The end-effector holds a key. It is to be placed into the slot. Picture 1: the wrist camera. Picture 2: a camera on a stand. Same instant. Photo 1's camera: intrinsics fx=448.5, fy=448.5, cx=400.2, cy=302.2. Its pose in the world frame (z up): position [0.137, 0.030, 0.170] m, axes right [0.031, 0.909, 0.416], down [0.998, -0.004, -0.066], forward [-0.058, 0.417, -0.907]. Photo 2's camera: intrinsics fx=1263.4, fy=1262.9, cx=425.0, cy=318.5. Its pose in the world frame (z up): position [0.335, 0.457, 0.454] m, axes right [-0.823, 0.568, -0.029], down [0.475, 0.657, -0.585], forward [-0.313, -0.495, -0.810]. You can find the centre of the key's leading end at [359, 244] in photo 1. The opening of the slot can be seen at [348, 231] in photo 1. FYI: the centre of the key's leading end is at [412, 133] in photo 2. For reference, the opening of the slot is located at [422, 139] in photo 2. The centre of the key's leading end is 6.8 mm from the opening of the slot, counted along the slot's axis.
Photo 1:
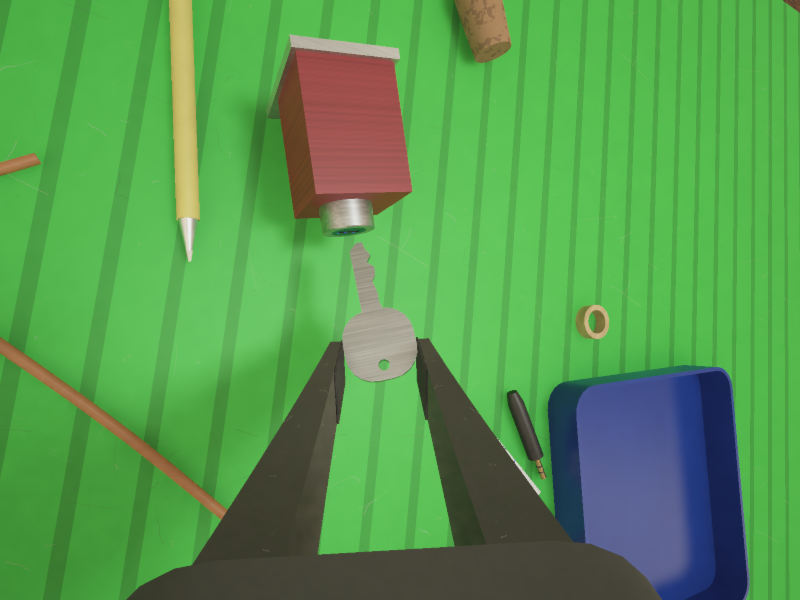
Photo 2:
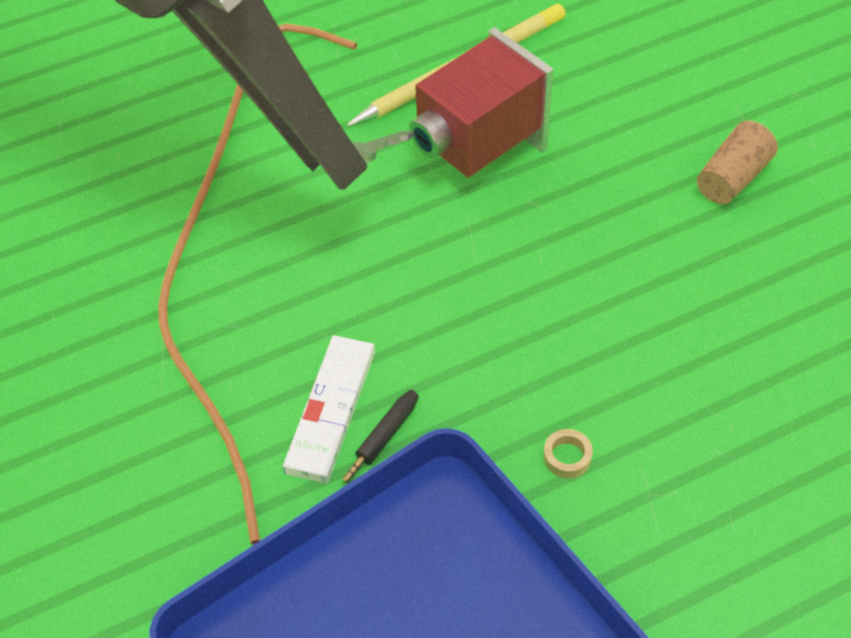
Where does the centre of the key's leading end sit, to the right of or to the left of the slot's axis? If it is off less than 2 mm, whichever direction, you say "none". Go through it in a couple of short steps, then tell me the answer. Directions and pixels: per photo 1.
Tip at [359, 244], slot at [348, 231]
Gap along the axis ≈ 6.8 mm
Pushed straight in, it lands at [356, 226]
Its miss has a component of 8.2 px to the right
Scale that way ≈ 2.52 px/mm
Offset = 8.2 / 2.52 = 3.3 mm
Final answer: right
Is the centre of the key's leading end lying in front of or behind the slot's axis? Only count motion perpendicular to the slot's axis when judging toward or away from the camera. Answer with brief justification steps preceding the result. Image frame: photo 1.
Photo 1: tip at [359, 244], slot at [348, 231]
Photo 2: tip at [412, 133], slot at [422, 139]
Let g be the gap along the axis, d the offset away from photo 1's camera, and s the offset to the right in photo 1
s ≈ 3.2 mm
In photo 1 it looks 5.2 mm out along the axis: 0.98 g + 0.18 d = 5.2
In photo 2 it looks -5.5 mm across the axis (down is positive): 0.84 d + 0.55 s = -5.5
Solving: g = 6.9 mm, d = -8.6 mm
Final answer: in front
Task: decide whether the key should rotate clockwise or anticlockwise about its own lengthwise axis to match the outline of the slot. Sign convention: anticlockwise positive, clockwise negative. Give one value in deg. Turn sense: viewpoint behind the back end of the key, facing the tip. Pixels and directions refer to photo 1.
-22
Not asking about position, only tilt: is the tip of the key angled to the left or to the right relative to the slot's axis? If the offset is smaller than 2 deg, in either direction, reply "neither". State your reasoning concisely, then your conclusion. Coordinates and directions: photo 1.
Tip at [359, 244]
50 mm back along its center line: [385, 369]
If it were straight, that would be at [377, 371]
The difference has a component of 7.4 px to the right
At about 2.7 px/mm, that's 7.4 / 2.7 = 2.7 mm
Its back end leans asin(2.7 / 50) = 3° that way, so its tip points to the left
Final answer: left
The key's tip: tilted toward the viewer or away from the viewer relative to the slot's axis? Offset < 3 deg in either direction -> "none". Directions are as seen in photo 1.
away
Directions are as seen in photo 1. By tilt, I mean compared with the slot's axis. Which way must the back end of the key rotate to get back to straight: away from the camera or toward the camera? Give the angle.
Away from the camera, 17°
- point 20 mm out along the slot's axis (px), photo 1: [355, 280]
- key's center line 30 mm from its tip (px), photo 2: [363, 149]
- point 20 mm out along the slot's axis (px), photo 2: [392, 160]
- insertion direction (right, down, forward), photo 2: [0.75, -0.55, 0.37]
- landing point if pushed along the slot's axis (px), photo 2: [422, 126]
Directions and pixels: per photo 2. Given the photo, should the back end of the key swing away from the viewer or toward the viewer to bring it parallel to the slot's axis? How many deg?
away, 12 deg
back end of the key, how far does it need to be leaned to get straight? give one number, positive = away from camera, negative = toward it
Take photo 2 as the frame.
+12°
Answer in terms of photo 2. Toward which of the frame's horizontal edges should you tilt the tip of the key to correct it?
Toward the top edge
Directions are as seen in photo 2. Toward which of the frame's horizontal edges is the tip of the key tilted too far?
Toward the bottom edge
